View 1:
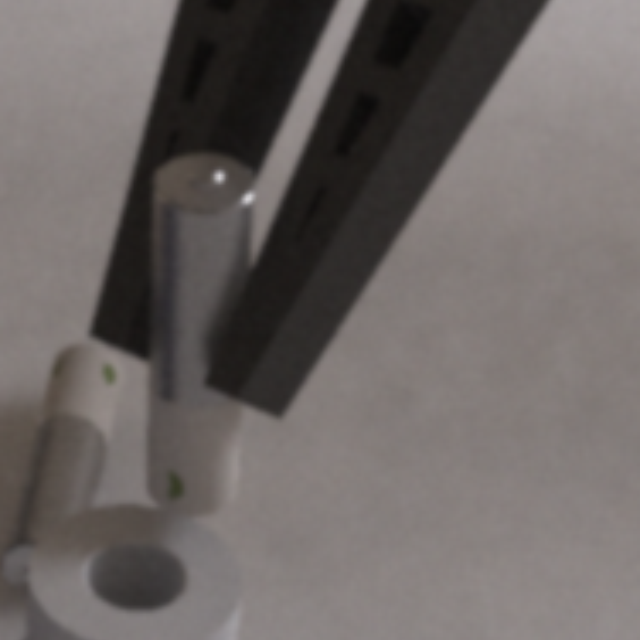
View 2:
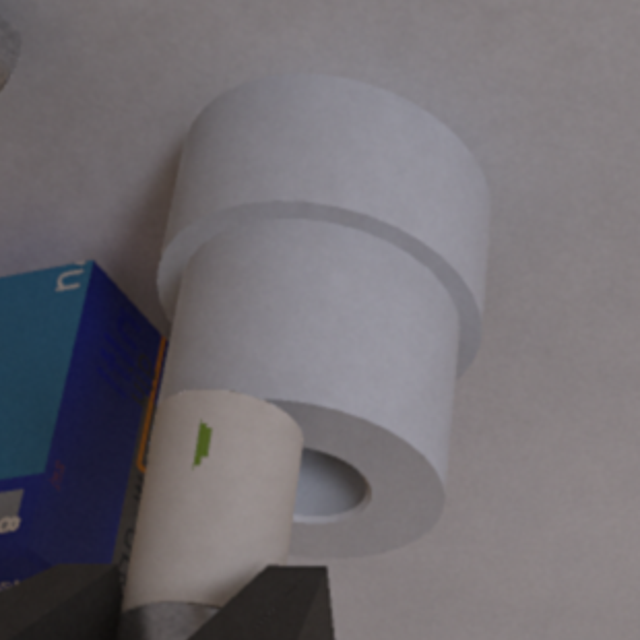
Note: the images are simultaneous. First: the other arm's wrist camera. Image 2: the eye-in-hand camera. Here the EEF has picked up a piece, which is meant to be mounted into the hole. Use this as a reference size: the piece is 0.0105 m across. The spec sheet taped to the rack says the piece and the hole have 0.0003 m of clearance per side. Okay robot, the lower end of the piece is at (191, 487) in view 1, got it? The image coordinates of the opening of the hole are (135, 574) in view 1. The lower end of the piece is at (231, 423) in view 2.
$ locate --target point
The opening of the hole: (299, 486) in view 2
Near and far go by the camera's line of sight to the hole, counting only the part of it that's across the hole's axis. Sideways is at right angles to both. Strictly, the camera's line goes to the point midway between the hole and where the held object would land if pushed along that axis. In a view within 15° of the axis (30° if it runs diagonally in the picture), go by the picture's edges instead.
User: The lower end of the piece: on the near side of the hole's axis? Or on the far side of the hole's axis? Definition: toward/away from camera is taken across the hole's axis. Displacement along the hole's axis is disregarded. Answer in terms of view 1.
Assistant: Far side
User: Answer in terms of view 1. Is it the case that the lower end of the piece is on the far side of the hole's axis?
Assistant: Yes
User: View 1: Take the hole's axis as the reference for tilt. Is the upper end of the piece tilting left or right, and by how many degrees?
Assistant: Left, 3 degrees
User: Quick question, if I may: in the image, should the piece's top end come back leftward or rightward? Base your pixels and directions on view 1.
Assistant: It should come back 3° rightward.
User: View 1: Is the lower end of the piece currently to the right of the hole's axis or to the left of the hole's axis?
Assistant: Right
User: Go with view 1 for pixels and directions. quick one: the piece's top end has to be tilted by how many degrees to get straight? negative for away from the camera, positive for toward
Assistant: -3°
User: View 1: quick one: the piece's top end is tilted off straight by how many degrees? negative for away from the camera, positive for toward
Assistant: +3°
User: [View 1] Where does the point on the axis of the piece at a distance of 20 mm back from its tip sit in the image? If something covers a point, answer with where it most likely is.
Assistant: (196, 356)
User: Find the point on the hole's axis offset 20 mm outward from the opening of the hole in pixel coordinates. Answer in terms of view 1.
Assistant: (148, 439)
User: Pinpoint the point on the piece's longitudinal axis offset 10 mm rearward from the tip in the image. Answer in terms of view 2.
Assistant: (212, 543)
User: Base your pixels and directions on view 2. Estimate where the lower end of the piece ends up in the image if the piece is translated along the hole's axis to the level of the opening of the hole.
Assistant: (237, 388)
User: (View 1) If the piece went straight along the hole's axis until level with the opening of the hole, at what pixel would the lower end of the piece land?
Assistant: (188, 508)
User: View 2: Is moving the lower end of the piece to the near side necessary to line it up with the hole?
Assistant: No
